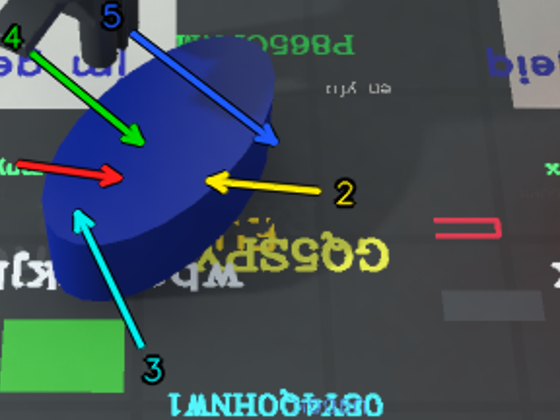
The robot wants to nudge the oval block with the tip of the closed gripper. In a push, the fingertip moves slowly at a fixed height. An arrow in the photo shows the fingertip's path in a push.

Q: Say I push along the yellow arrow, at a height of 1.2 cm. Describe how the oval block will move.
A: It slides along with almost no turn.

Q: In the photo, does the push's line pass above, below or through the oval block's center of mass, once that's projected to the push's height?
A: Through it

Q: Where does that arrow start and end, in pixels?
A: From [318, 191] to [209, 180]
